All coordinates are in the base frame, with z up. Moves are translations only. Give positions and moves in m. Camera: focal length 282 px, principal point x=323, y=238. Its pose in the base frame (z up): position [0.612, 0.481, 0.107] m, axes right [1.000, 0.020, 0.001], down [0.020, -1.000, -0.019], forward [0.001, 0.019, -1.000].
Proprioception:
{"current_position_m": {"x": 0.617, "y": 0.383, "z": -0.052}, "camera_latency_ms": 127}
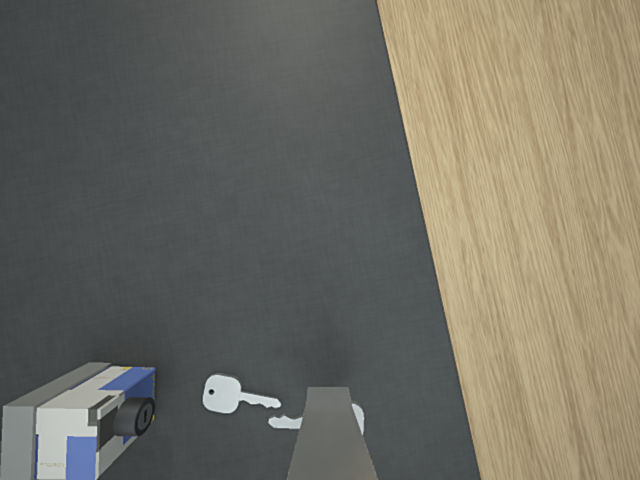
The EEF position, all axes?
{"x": 0.617, "y": 0.383, "z": -0.052}
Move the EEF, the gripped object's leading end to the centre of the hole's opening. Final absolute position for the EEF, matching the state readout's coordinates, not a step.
{"x": 0.545, "y": 0.379, "z": -0.059}
